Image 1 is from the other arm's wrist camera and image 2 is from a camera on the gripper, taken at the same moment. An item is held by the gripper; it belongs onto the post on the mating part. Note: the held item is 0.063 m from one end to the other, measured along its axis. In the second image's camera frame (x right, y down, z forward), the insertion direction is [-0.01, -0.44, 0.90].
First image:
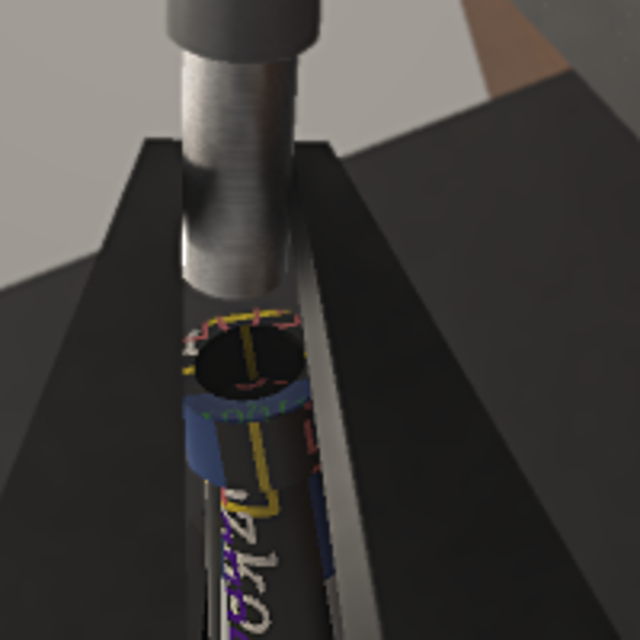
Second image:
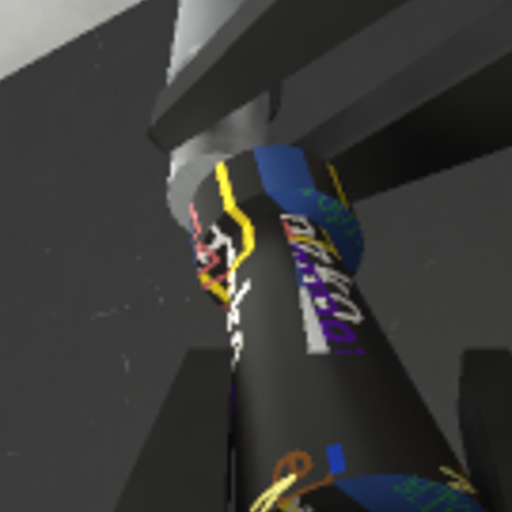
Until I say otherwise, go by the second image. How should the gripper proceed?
Swing the item's back end 9.9° left and 5.4° towards the camera, pivoting on its leading end. Shift the item 7.5 mm left and 3.7 mm away from the camera. Then slide it straight on.

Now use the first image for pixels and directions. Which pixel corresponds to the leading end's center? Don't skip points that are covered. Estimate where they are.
[249, 360]

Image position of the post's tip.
[233, 264]

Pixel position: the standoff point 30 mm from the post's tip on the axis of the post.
[227, 432]

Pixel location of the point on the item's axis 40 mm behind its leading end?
[290, 595]

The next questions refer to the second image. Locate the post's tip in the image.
[217, 196]

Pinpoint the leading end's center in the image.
[268, 210]

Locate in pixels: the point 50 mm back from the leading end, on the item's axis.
[344, 473]

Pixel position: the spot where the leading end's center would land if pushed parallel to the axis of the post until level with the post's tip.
[267, 177]

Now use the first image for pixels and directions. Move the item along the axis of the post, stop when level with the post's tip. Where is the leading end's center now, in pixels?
[252, 301]
